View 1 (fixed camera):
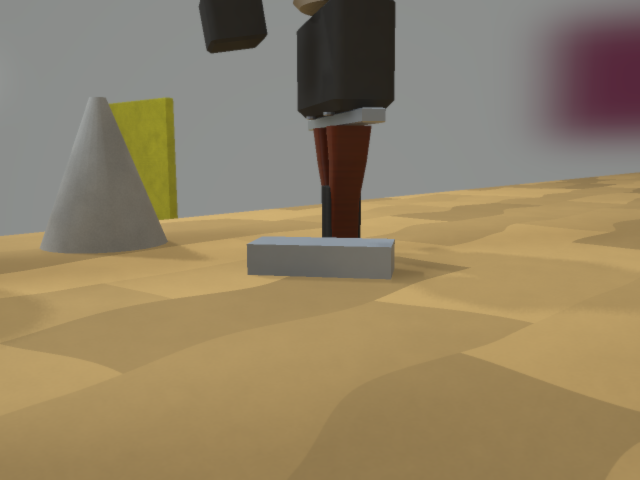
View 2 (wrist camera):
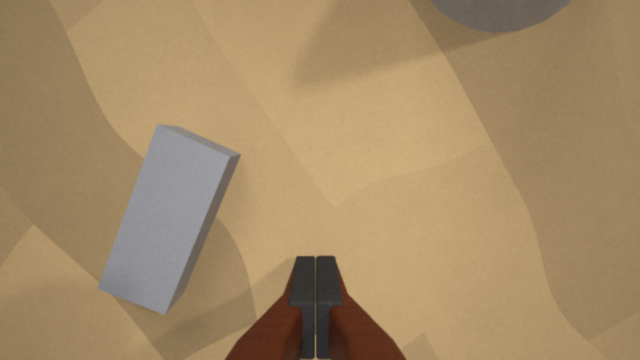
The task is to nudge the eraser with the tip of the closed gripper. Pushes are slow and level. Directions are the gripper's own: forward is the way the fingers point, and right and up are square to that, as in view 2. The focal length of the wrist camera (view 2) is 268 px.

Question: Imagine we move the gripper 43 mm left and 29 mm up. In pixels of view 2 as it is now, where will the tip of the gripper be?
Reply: (189, 199)

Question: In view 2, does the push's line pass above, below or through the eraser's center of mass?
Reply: Above it

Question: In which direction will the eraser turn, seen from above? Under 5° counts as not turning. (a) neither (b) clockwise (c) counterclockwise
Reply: c

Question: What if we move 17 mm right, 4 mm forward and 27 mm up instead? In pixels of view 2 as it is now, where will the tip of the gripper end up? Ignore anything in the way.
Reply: (362, 202)
